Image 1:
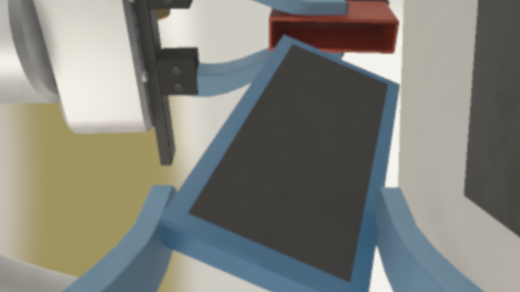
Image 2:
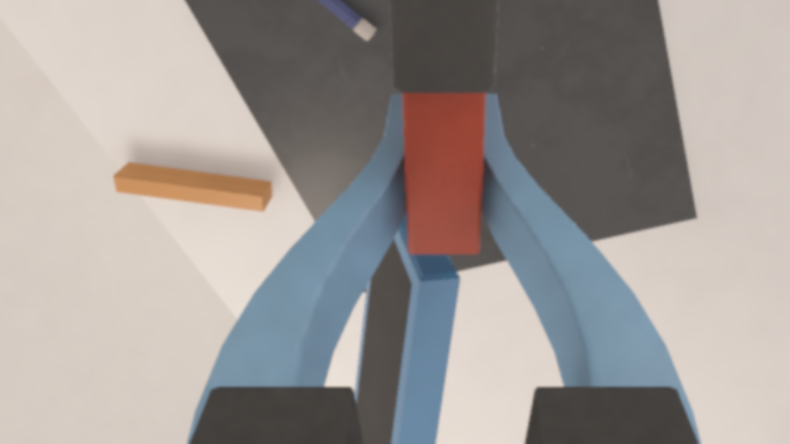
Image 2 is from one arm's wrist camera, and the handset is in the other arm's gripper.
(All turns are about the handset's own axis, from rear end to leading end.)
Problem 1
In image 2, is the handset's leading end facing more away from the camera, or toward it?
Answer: Toward

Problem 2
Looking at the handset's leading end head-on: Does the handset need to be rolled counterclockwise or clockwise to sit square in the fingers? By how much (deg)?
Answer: Clockwise, 16 degrees

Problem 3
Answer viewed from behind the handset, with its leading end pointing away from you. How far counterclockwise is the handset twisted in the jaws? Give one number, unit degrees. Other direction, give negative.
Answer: -16

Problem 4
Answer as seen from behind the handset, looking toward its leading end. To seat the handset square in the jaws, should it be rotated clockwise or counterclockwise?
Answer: Counterclockwise
